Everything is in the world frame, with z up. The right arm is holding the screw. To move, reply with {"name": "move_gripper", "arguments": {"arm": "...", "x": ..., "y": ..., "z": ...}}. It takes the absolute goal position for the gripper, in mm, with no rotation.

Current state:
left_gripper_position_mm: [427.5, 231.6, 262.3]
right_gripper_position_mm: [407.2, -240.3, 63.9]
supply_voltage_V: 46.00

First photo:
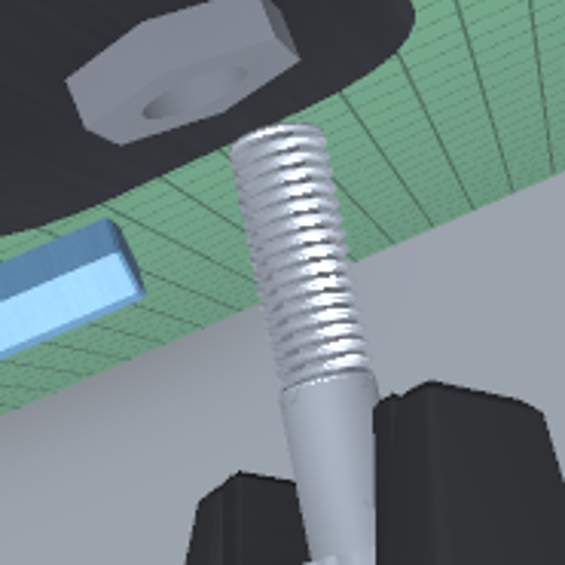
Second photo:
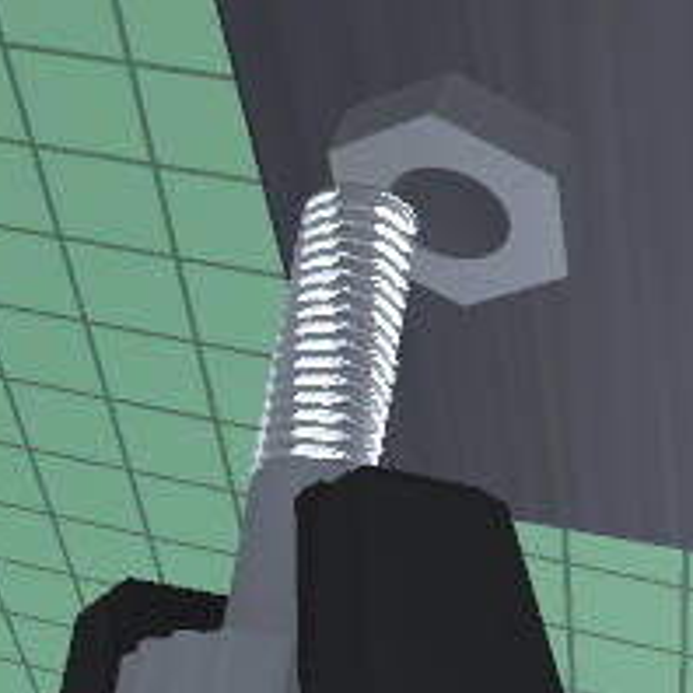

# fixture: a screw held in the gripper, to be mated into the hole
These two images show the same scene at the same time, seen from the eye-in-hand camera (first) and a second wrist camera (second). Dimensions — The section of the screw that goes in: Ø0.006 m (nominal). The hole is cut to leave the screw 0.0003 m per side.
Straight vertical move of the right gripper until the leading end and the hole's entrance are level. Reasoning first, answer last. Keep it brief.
Now at [407.2, -240.3, 63.9]
Move by [0.0, 0.0, -3.8]
x: 407.2 + 0.0 = 407.2
y: -240.3 + 0.0 = -240.3
z: 63.9 - 3.8 = 60.1
Final answer: {"name": "move_gripper", "arguments": {"arm": "right", "x": 407.2, "y": -240.3, "z": 60.1}}
